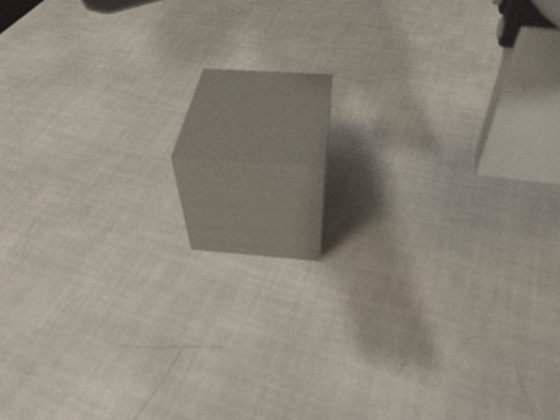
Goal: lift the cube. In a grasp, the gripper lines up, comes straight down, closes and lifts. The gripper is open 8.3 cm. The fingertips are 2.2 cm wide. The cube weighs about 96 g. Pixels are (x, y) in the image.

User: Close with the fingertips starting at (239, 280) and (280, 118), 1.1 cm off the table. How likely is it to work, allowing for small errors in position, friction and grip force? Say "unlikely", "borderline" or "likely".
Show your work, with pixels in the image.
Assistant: Way in: clear.
The fingers overlap it by 3.7 cm from their tips.
Width at the pads: 4.7 cm
Once gripped, the pads press on it head-on.
Weight: about 96 g
Center of mass: (260, 163), 0.1 cm horizontally from the middle of where it's gripped
The pads can hold that.
Answer: likely
